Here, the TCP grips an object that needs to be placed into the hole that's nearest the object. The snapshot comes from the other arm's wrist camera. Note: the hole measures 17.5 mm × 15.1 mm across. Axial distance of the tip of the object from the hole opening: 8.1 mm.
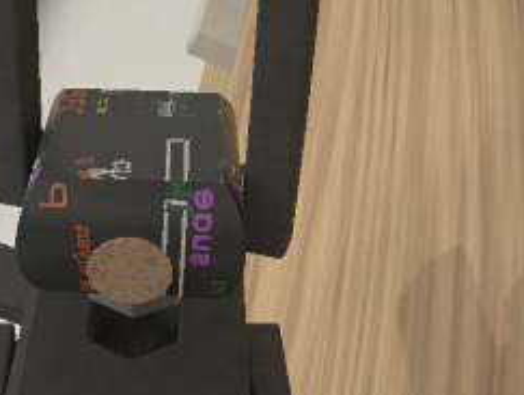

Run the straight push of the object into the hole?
Yes. It's lined up and straight, so push it straight in.
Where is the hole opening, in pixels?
(134, 321)
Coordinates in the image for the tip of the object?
(135, 284)
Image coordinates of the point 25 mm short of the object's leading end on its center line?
(137, 154)
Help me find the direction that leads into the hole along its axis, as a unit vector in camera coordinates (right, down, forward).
[0.00, 0.70, 0.71]
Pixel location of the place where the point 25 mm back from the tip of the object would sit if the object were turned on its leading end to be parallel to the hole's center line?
(137, 154)
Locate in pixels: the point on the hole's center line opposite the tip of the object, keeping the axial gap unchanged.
(134, 285)
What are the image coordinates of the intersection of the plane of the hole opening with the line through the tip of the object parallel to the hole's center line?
(135, 320)
